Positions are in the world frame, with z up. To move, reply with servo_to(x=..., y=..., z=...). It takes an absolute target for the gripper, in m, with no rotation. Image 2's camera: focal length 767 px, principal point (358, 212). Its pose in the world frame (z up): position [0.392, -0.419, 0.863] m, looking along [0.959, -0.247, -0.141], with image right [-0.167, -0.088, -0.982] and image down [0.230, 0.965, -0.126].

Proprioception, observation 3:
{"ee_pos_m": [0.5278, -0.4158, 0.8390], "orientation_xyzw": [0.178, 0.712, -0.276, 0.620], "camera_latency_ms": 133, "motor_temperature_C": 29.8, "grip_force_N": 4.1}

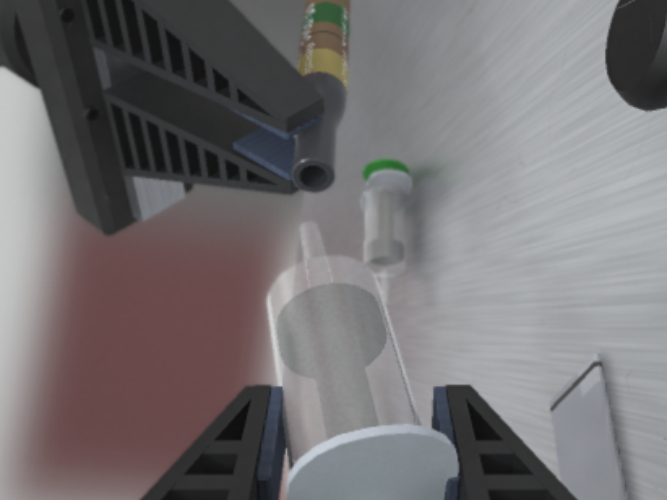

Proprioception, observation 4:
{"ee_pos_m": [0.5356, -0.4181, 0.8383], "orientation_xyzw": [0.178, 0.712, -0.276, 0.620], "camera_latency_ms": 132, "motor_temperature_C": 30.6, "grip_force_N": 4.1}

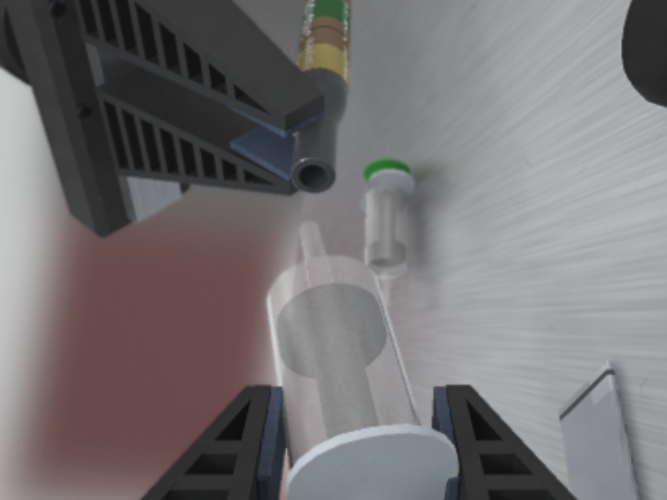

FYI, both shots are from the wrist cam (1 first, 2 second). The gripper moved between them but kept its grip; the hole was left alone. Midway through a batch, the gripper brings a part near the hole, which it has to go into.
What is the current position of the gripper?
[0.5356, -0.4181, 0.8383]
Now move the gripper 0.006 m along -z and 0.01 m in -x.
servo_to(x=0.5256, y=-0.4181, z=0.8323)
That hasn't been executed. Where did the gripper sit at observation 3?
[0.5278, -0.4158, 0.8390]
